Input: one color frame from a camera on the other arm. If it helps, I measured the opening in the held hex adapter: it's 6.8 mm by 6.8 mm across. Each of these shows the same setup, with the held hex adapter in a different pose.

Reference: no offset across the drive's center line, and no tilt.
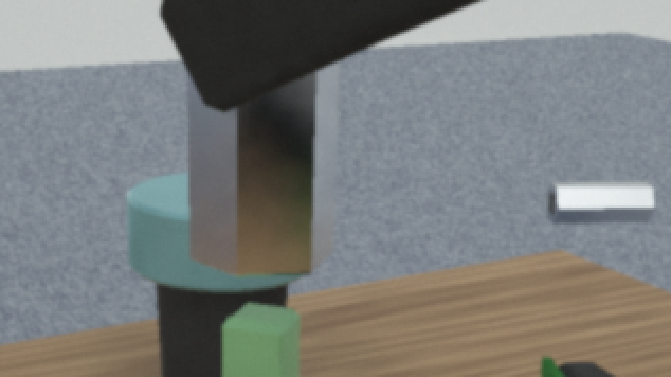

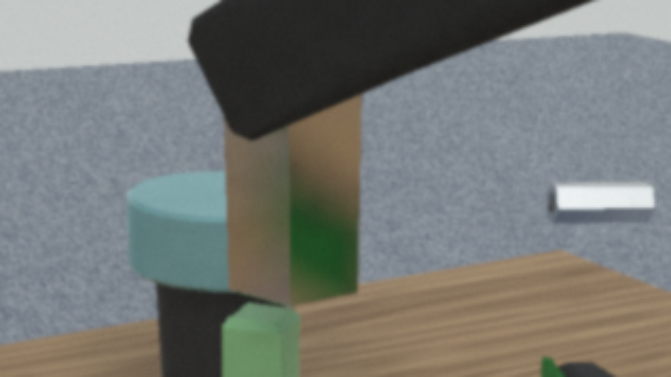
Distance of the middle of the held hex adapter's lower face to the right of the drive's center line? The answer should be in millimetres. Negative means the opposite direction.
3

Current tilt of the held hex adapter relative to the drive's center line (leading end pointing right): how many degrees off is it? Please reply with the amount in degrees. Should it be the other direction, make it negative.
1
